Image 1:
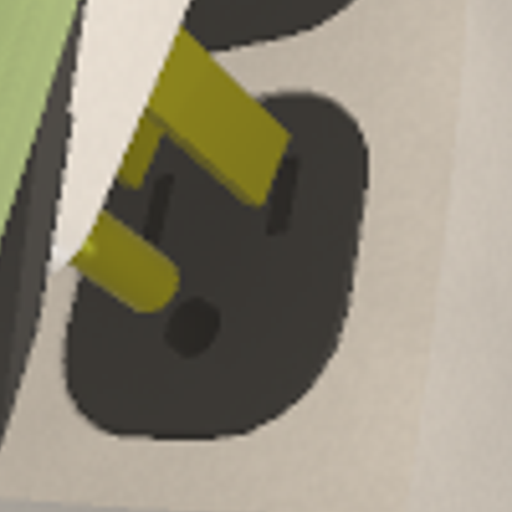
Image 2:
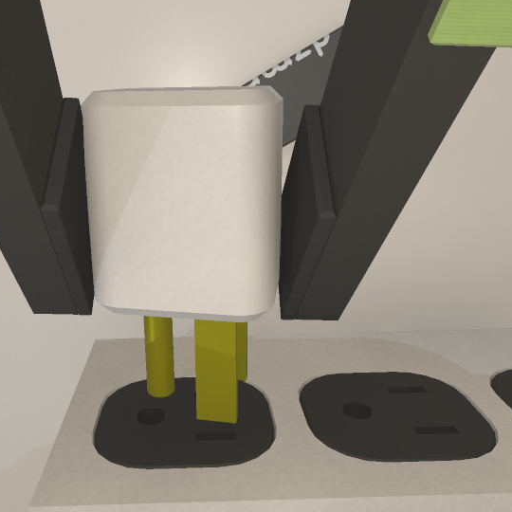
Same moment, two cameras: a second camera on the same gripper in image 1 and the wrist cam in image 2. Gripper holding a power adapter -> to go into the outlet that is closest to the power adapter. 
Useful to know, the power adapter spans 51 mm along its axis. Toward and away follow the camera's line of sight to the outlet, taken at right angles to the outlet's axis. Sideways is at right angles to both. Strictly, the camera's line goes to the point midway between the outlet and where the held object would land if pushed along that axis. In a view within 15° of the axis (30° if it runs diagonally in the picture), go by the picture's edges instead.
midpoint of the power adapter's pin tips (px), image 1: x=183, y=220
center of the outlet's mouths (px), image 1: x=206, y=259
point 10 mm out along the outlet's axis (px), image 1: x=134, y=206
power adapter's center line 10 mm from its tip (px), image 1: x=112, y=162
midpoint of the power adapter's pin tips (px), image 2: x=194, y=395
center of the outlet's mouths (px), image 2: x=184, y=415
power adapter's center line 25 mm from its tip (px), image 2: x=190, y=256
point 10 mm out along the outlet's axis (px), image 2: x=183, y=362
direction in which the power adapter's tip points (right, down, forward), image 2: [0.02, 0.96, 0.27]
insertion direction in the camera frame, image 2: [0.02, 0.97, 0.23]
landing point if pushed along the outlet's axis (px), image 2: x=194, y=414
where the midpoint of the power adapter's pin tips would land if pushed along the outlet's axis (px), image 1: x=209, y=240

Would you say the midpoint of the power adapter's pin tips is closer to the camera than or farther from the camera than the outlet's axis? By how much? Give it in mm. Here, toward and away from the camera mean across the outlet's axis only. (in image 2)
0.0 mm

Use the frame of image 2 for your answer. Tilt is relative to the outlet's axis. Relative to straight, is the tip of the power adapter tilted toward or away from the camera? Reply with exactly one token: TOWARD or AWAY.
AWAY

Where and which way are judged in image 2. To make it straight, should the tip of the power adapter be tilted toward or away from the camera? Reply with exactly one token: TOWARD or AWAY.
TOWARD

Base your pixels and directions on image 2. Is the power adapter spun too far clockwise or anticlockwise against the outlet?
clockwise

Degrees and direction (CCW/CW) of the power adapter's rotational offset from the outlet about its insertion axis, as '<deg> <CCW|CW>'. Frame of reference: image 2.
13 CW

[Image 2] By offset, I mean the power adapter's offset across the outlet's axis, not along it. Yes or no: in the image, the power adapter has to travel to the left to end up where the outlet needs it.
Yes

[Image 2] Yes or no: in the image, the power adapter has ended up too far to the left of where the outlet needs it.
No

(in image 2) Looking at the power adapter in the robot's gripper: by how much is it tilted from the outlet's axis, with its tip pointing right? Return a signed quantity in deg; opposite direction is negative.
0
